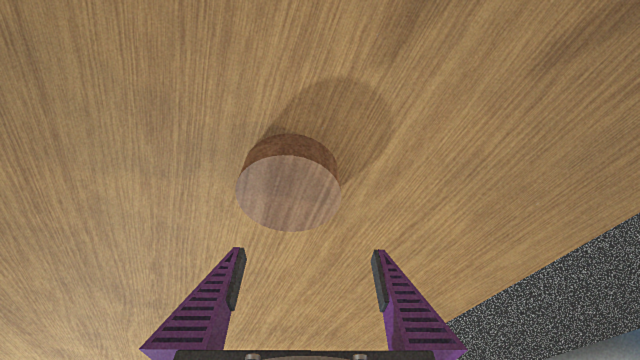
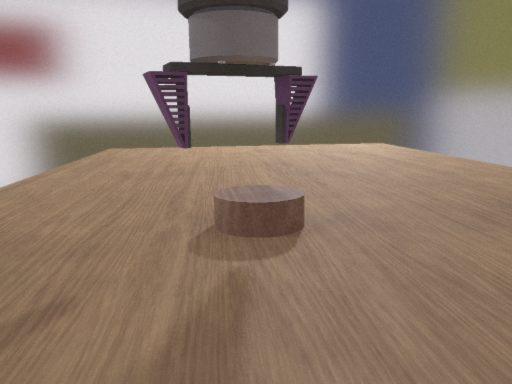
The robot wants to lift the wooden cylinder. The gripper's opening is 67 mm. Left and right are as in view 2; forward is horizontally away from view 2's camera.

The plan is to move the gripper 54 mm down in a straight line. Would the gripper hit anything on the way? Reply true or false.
true
